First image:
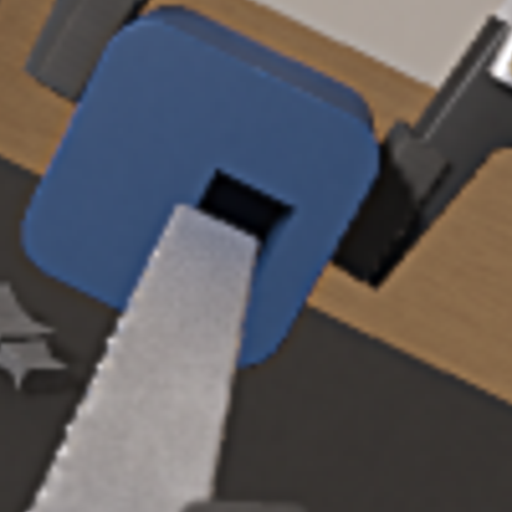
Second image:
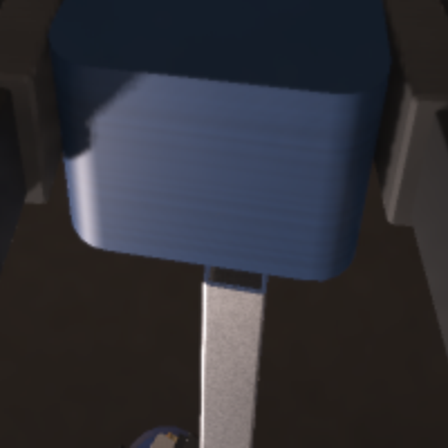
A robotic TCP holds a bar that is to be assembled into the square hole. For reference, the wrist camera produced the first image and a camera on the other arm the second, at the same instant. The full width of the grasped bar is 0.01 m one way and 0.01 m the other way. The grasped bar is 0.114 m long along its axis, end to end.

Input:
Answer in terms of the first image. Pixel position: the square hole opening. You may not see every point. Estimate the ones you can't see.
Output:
[235, 226]

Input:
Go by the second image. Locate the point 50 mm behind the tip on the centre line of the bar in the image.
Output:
[228, 416]

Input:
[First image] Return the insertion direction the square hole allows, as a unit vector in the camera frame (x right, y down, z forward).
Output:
[0.22, -0.28, 0.93]

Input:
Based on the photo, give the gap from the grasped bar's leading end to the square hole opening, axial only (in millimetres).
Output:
25.7 mm

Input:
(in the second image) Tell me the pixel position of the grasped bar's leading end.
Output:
[237, 260]

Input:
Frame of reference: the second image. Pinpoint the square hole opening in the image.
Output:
[263, 153]

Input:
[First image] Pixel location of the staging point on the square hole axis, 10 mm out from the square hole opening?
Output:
[231, 243]

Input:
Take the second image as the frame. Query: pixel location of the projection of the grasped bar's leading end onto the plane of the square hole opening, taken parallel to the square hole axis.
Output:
[243, 150]

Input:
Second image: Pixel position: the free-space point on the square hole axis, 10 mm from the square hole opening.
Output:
[260, 199]

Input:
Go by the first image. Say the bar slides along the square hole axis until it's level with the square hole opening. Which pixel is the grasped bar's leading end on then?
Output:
[214, 216]

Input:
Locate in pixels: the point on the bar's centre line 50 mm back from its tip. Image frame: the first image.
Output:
[153, 398]

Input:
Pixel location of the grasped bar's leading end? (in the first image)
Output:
[199, 261]

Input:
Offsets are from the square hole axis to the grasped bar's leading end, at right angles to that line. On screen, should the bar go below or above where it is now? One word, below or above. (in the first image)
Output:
below

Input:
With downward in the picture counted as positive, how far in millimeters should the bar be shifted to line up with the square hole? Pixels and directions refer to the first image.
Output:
+1.2 mm
